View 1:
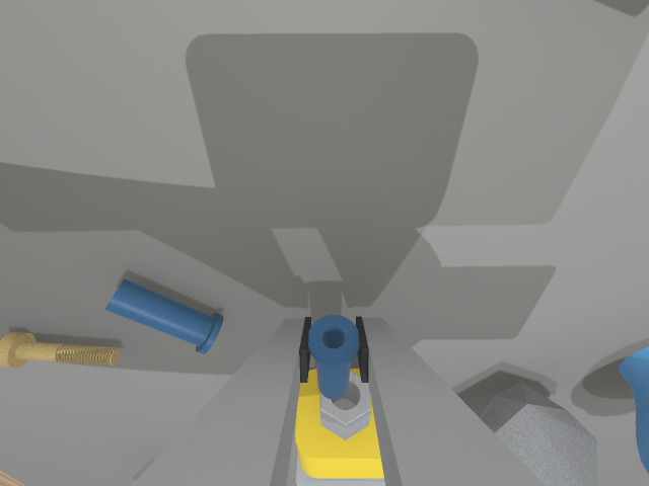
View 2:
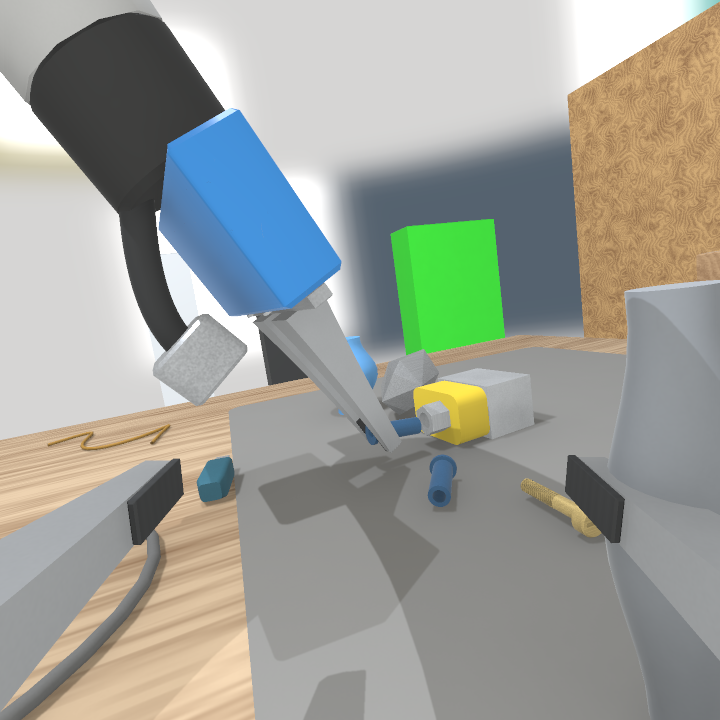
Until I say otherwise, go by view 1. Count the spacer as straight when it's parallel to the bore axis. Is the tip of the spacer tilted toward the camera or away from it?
away
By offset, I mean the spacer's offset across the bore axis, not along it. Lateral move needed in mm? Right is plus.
3.9 mm
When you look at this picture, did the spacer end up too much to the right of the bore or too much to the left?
left
